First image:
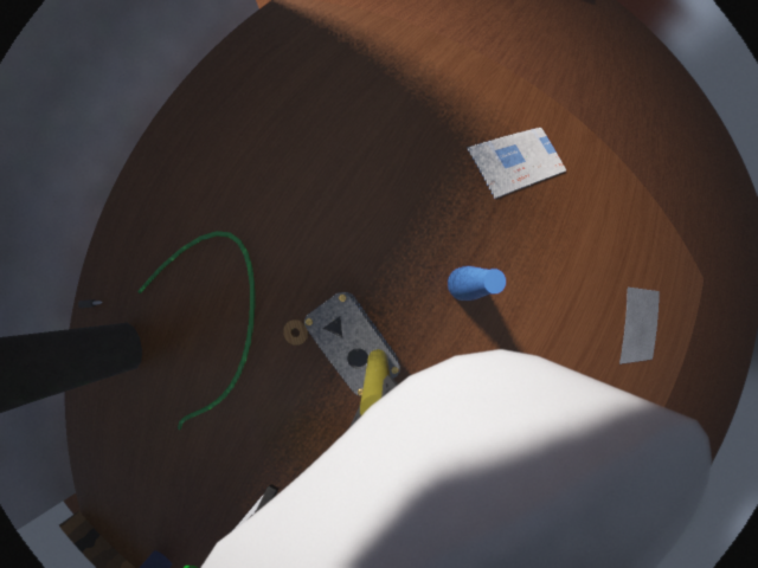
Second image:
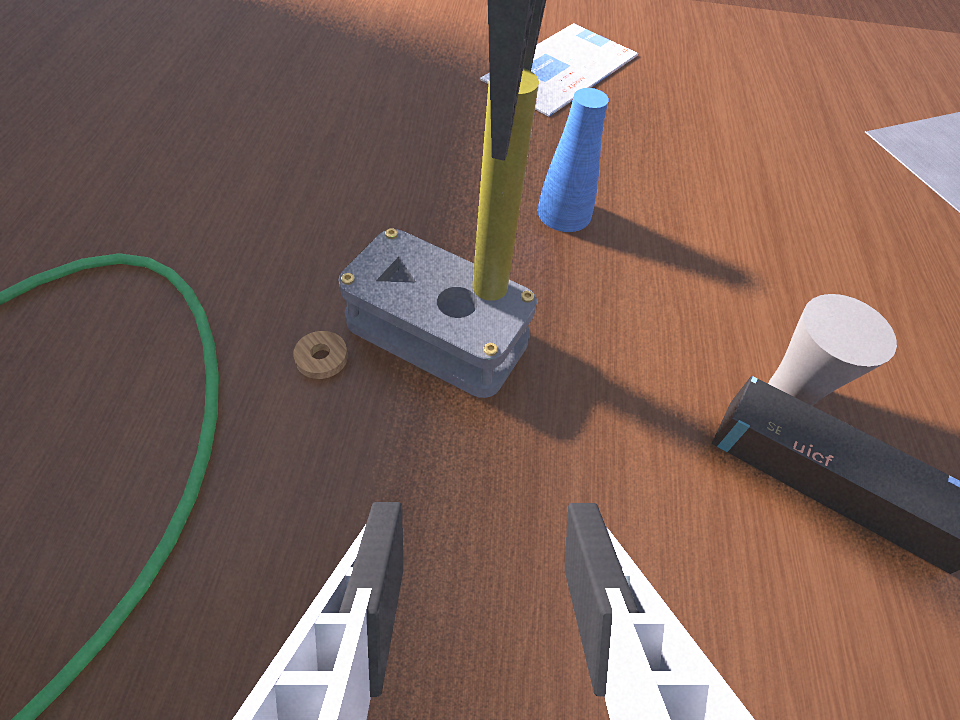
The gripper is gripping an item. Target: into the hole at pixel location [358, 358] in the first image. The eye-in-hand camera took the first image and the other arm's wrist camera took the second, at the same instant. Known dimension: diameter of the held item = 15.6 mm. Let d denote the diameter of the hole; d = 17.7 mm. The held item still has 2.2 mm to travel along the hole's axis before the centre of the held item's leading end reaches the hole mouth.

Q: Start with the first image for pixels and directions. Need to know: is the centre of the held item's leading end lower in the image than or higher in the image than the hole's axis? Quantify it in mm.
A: 0.8 mm higher

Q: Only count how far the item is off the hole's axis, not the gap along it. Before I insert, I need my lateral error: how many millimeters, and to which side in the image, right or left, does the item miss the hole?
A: 16.0 mm, right

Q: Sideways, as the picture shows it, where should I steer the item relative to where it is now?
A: Further left
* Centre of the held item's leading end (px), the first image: (377,358)
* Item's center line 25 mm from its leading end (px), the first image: (377,367)
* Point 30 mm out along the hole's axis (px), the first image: (354,369)
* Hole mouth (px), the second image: (457,302)
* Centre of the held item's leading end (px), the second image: (490,287)
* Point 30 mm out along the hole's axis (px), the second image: (459,252)
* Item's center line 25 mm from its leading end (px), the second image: (494,246)
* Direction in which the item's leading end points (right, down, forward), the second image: [-0.07, 0.58, 0.81]
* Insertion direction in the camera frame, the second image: [-0.07, 0.58, 0.81]
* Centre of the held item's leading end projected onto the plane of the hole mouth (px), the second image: (489,290)
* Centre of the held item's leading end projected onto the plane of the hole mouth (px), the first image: (378,358)
